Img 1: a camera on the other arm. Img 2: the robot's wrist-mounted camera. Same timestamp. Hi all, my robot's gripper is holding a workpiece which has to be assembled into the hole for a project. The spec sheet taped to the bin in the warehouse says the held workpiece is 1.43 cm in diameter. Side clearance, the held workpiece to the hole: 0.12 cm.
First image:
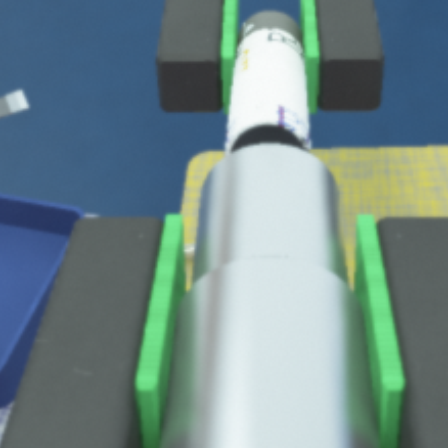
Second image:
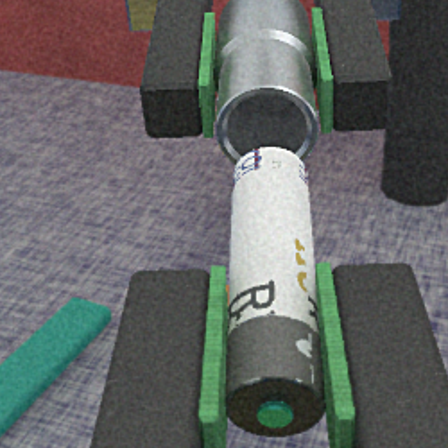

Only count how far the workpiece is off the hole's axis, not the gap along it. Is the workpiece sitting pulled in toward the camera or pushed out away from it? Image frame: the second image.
Pushed out away from the camera, 2.0 mm.

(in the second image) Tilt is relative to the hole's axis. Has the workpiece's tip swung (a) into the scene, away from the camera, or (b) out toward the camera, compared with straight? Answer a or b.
b
